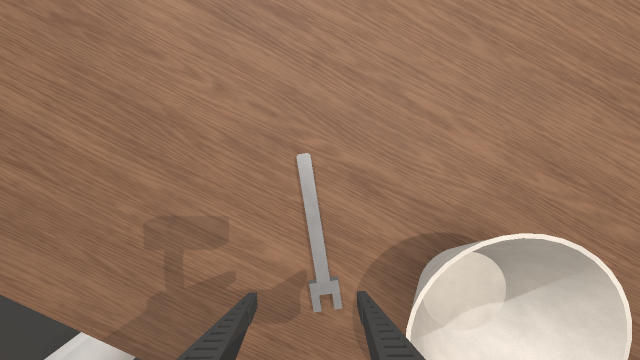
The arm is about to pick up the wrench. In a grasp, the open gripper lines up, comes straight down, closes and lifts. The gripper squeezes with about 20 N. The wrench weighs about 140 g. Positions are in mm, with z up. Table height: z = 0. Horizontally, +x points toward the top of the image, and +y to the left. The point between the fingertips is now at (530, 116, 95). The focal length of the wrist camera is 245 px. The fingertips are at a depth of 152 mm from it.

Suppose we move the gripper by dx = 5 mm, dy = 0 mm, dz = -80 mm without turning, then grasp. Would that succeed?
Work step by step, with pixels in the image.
Open fingertips: (279, 244) and (344, 243)
Their height above the table: 14 mm
Way in: clear.
Between the pads: nothing. They close 7 mm short of it.
Answer: No.

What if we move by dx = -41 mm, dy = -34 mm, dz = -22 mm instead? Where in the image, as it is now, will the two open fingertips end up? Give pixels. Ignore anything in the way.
(312, 335) and (398, 334)

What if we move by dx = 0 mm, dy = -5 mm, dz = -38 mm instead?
(276, 271) and (356, 270)

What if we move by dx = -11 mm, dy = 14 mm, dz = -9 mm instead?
(240, 308) and (333, 307)

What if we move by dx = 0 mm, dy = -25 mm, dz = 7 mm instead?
(297, 306) and (401, 305)

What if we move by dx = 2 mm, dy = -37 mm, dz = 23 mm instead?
(315, 322) and (433, 321)

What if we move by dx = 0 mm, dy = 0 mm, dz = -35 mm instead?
(269, 272) and (350, 271)

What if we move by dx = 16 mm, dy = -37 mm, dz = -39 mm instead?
(317, 251) and (397, 249)
